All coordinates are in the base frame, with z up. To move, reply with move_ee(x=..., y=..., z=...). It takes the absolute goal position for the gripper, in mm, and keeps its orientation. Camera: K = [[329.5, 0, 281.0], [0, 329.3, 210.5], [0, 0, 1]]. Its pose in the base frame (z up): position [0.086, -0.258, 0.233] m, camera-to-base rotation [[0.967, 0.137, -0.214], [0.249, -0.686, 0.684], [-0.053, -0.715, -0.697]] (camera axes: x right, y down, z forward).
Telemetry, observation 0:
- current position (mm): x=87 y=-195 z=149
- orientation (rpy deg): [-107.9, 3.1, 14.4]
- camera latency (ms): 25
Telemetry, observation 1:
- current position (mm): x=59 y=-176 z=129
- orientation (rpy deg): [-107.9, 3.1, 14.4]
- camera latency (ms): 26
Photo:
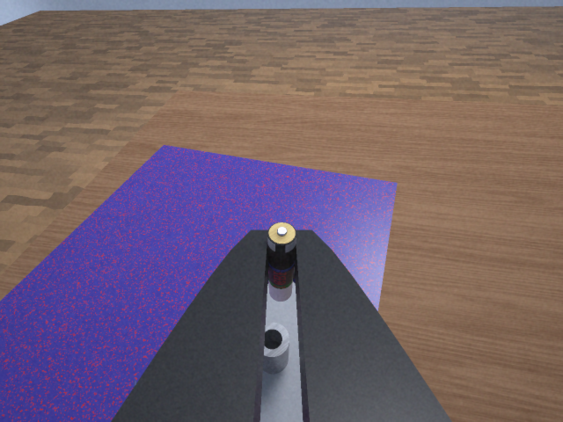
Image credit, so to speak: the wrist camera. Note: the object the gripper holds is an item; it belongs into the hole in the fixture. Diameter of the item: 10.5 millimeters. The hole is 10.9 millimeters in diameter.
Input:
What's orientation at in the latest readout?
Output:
[-107.9, 3.1, 14.4]
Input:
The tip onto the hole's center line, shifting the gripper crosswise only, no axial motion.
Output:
move_ee(x=56, y=-183, z=129)
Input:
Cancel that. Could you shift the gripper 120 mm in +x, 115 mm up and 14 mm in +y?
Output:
move_ee(x=179, y=-162, z=244)
